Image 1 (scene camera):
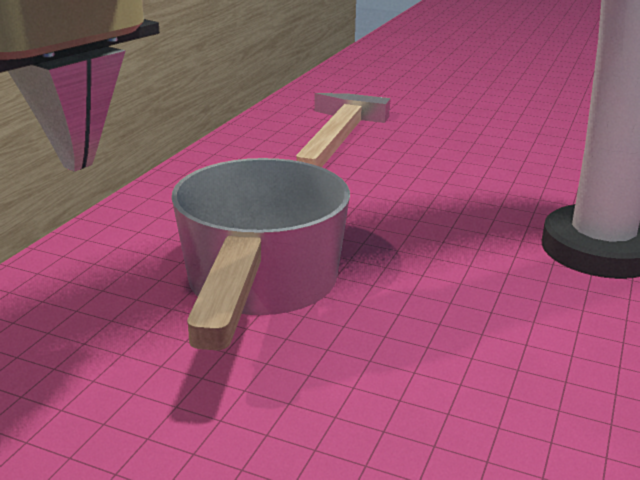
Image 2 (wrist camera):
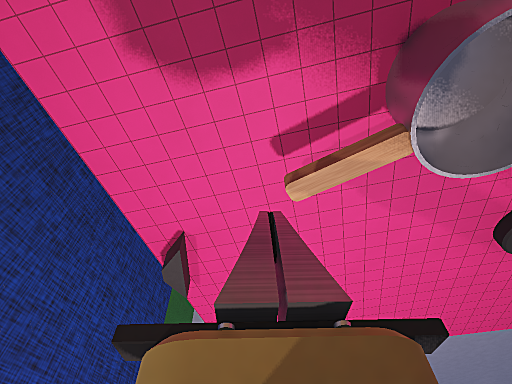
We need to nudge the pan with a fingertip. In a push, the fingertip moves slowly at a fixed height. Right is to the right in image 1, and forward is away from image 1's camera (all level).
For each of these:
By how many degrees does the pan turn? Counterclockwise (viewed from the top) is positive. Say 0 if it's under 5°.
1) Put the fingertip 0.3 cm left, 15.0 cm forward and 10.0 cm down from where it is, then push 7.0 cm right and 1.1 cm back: 0
